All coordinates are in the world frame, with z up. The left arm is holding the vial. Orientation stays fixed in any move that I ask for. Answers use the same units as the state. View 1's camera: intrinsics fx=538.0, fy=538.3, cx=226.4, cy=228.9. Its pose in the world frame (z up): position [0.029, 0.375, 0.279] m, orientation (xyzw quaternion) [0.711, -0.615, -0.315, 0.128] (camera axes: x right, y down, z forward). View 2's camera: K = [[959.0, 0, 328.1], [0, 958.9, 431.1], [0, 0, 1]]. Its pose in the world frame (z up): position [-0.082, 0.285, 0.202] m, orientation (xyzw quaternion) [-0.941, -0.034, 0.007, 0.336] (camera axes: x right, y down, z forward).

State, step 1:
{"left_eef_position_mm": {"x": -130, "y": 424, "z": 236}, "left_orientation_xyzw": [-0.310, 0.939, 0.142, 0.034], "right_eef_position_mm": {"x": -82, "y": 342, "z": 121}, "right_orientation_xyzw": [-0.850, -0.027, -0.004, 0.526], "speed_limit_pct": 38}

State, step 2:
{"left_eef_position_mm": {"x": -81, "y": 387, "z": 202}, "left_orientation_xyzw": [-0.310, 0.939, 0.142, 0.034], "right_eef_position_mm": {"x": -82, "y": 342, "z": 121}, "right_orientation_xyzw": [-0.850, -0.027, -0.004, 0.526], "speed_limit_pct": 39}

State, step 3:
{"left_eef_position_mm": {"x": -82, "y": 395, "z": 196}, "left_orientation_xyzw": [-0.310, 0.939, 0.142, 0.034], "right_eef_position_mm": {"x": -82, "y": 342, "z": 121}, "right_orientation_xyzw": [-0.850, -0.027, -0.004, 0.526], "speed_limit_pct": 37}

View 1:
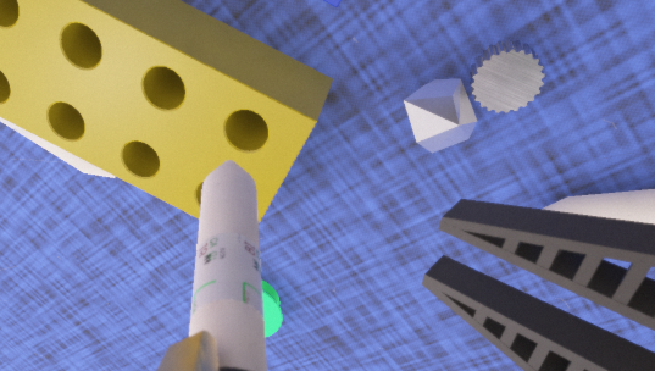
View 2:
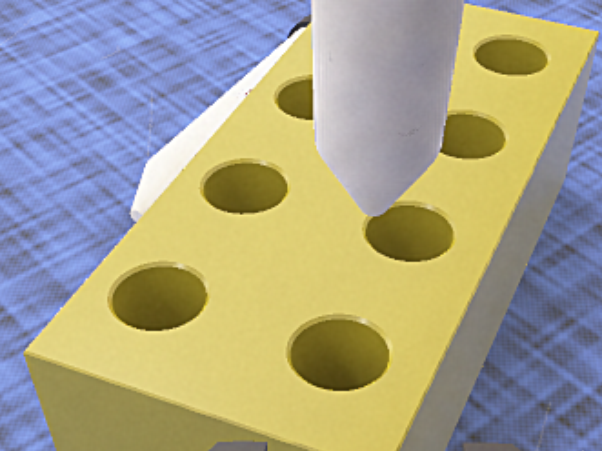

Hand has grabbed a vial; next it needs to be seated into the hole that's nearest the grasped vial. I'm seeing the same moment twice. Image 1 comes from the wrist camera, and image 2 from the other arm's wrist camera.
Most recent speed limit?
37%
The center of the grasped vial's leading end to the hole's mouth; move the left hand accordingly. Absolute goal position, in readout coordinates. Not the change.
{"x": -87, "y": 399, "z": 154}
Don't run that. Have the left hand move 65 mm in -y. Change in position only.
{"x": 0, "y": -65, "z": 0}
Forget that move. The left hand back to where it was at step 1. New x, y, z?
{"x": -130, "y": 424, "z": 236}
